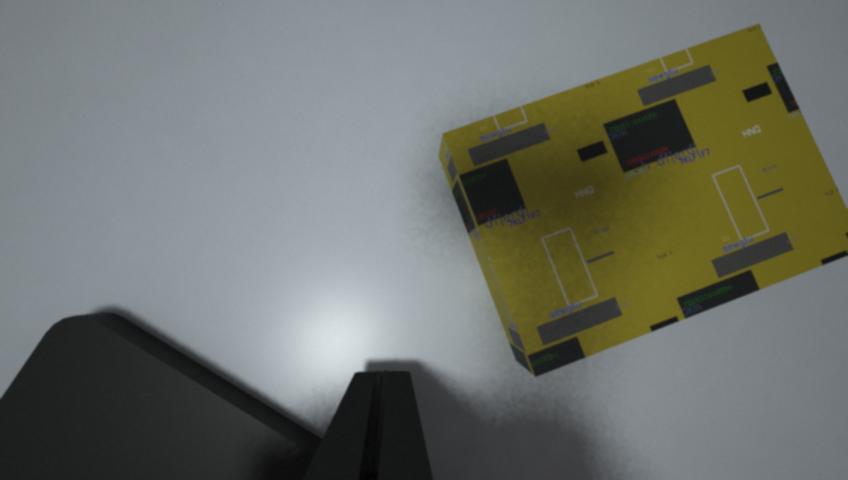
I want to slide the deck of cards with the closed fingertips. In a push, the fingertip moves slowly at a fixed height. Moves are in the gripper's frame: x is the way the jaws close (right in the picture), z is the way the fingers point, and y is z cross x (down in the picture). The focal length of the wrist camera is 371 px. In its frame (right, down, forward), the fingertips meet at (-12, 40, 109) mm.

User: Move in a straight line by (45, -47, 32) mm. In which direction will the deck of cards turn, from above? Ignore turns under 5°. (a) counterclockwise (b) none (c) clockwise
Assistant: c
